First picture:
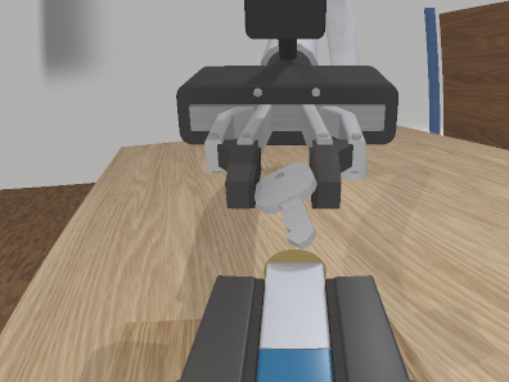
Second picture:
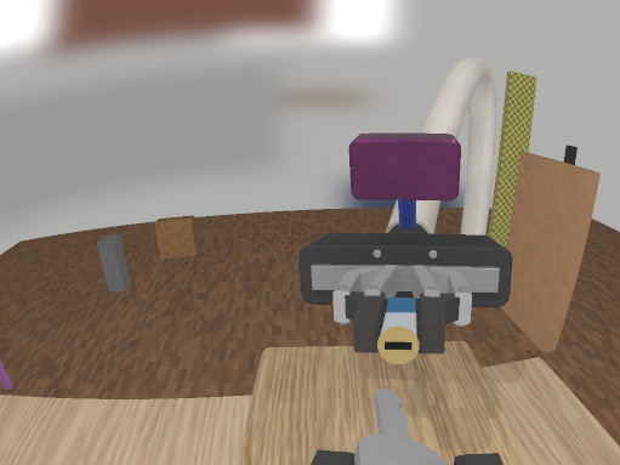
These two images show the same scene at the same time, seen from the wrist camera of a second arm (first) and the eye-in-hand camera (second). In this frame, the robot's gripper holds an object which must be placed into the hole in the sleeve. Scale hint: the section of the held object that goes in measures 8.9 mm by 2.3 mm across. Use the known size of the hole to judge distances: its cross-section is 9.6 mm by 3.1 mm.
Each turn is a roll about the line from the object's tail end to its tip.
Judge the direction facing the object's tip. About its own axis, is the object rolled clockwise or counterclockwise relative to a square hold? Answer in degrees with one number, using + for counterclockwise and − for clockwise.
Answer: 24
